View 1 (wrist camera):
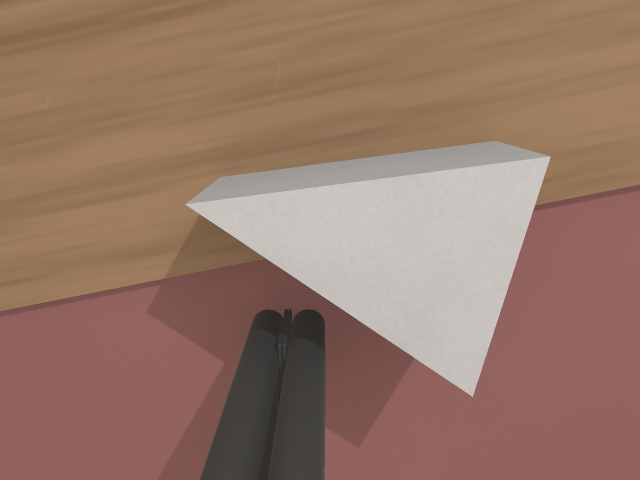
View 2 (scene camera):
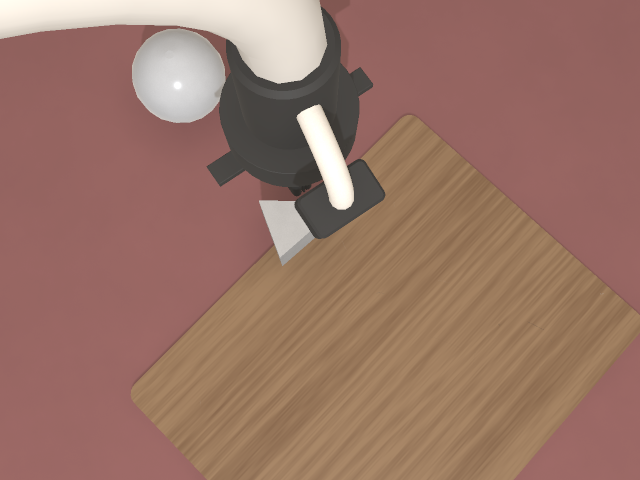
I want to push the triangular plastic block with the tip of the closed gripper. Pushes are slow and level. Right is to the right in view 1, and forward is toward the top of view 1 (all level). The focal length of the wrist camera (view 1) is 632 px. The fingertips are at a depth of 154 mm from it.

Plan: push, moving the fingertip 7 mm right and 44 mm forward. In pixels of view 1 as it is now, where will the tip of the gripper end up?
[319, 172]

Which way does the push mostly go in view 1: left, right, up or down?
up

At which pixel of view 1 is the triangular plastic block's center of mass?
[392, 234]

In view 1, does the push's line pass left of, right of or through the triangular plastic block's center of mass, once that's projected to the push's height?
Left of it

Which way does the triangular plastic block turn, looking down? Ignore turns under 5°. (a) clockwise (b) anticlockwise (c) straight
a
